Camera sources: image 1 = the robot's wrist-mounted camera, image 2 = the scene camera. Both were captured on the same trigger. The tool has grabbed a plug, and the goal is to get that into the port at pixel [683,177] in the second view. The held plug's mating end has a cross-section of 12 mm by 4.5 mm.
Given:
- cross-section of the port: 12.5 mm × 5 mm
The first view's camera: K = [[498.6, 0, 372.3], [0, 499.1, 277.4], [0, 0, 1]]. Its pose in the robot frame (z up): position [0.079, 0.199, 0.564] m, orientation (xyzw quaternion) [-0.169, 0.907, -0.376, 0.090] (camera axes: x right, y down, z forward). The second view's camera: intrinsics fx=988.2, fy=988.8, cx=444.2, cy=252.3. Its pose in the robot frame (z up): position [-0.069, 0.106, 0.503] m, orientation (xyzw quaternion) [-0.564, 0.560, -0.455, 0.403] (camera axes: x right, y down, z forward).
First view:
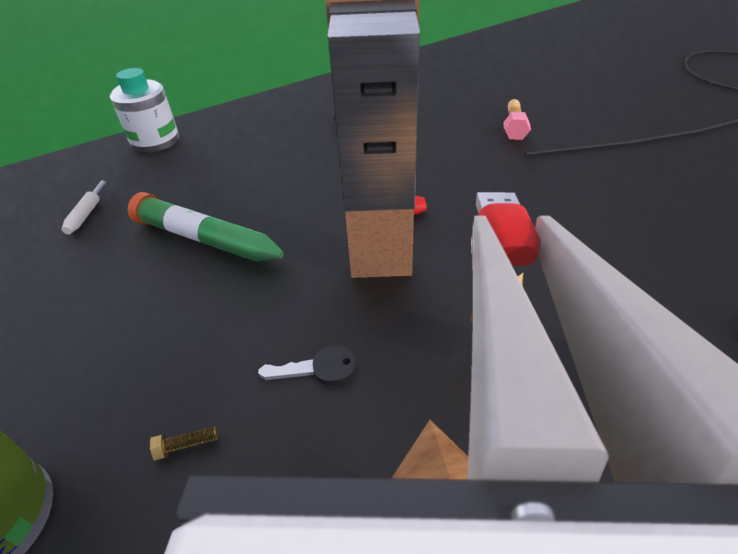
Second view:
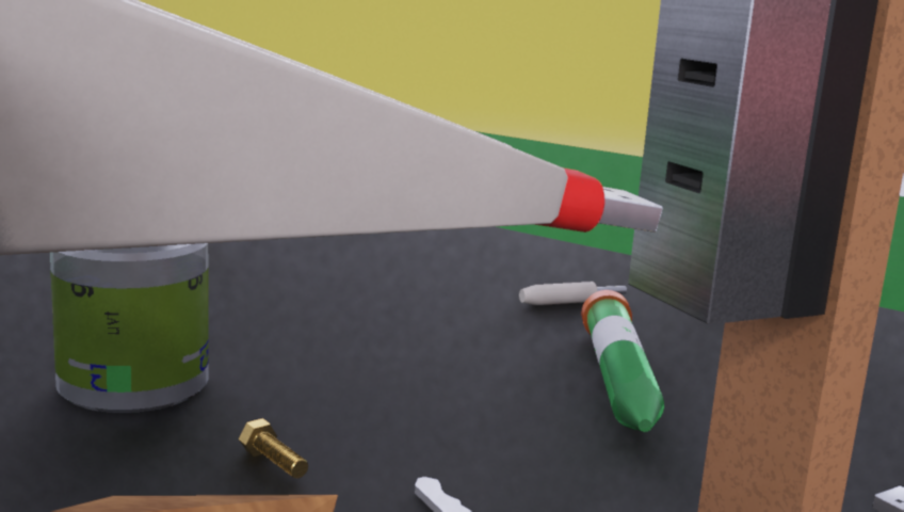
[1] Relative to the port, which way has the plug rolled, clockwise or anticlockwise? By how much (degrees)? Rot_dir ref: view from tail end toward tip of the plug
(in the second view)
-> 1 degree clockwise
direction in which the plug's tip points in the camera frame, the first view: [0.03, -0.57, 0.82]
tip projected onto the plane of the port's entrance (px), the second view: (806, 203)
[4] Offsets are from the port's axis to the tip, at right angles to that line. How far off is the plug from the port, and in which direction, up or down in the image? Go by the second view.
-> 6 mm down
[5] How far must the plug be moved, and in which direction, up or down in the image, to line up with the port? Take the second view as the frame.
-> 6 mm up
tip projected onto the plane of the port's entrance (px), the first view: (476, 138)
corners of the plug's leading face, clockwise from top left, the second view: (624, 190), (663, 207), (656, 233), (617, 215)
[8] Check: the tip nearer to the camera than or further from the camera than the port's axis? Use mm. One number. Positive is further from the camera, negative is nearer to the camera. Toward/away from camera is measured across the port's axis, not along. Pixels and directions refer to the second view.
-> -36
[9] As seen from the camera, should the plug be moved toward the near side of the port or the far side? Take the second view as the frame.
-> far
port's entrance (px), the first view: (379, 147)
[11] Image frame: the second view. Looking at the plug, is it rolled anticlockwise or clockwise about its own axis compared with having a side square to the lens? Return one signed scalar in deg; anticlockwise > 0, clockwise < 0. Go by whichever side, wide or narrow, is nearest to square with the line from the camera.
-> -9
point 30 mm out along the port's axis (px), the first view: (381, 193)
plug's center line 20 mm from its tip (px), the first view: (507, 229)
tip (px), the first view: (494, 198)
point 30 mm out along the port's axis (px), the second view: (567, 180)
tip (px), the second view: (640, 211)
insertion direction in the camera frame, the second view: [0.90, -0.06, 0.42]
